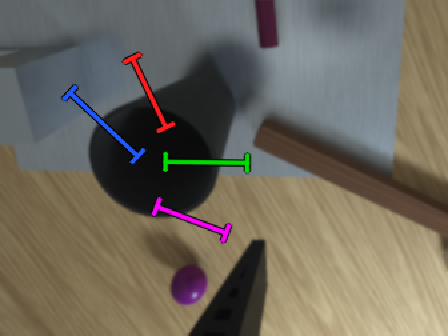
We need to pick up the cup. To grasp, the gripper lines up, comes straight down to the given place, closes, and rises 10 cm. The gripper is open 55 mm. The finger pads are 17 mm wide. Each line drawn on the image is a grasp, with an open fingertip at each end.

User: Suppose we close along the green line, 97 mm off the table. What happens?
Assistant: It's held firmly, and lifts cleanly.
